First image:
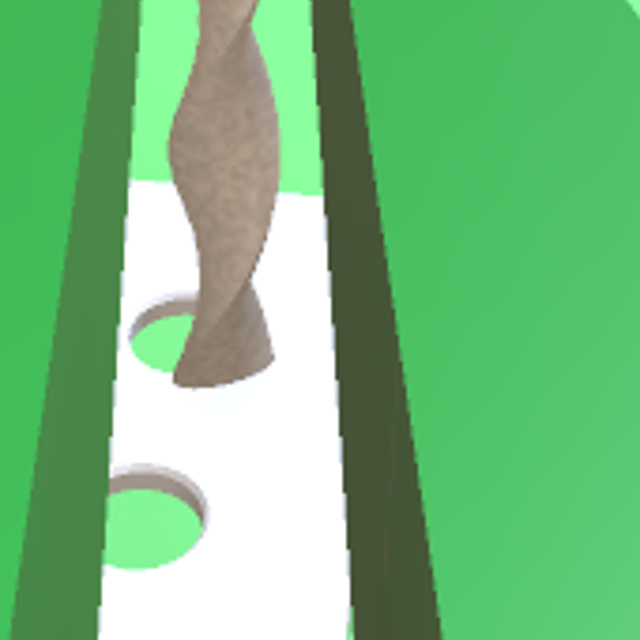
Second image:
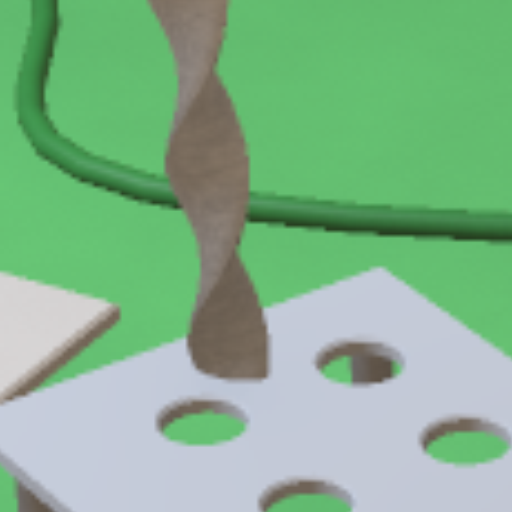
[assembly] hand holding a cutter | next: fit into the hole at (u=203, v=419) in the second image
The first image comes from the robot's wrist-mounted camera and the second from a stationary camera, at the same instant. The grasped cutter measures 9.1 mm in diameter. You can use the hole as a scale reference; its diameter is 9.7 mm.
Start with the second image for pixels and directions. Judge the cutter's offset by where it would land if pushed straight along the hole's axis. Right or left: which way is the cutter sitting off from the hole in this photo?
right
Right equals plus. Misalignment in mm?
3 mm
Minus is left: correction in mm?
-3 mm
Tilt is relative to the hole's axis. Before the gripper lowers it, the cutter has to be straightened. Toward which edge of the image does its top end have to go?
Right
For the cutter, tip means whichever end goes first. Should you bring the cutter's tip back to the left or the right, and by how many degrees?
The left, 2°
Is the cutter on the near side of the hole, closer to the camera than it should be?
No
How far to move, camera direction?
7 mm toward the camera.
